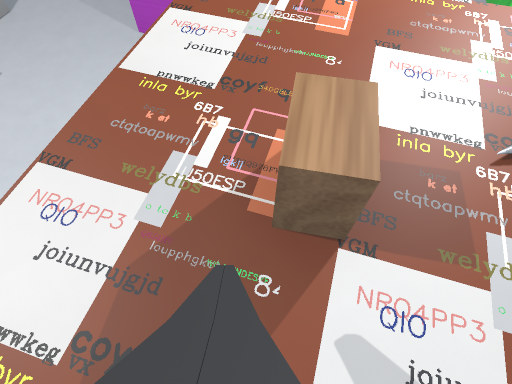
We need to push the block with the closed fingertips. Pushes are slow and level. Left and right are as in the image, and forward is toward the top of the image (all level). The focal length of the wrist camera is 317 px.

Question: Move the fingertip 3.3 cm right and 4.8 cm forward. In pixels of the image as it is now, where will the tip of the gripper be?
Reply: (303, 168)

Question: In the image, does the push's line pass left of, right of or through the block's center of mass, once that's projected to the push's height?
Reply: Through it

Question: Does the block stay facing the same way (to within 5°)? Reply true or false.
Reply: true

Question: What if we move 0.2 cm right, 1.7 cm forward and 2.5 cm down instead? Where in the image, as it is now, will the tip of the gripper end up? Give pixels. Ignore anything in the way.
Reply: (236, 252)
